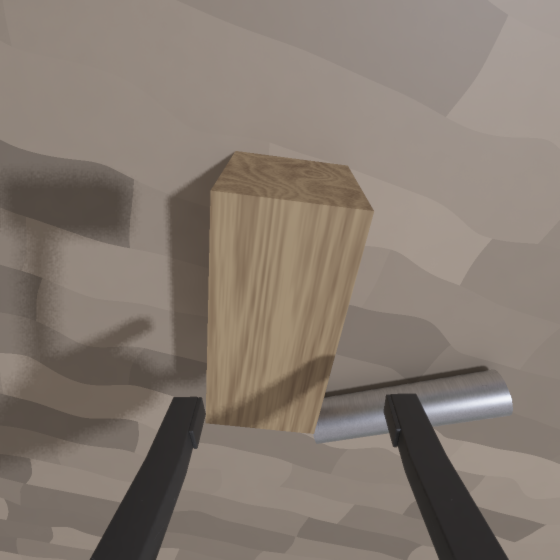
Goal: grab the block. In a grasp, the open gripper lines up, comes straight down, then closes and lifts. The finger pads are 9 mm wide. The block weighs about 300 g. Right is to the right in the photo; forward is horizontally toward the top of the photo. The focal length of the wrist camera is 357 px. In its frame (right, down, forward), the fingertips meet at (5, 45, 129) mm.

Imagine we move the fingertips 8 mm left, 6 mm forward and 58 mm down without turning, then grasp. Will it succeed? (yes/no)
yes

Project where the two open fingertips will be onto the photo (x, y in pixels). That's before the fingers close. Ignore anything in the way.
(211, 300) and (343, 296)

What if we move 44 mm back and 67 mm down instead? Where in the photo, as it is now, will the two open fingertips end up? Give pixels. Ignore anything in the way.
(235, 362) and (346, 360)

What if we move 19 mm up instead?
(192, 452) and (397, 451)

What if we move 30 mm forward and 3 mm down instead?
(196, 334) and (396, 330)

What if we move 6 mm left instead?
(188, 404) and (368, 402)

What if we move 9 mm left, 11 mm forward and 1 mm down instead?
(175, 381) and (360, 378)

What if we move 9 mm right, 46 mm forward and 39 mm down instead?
(234, 246) and (403, 240)

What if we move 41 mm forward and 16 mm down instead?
(201, 287) and (391, 281)
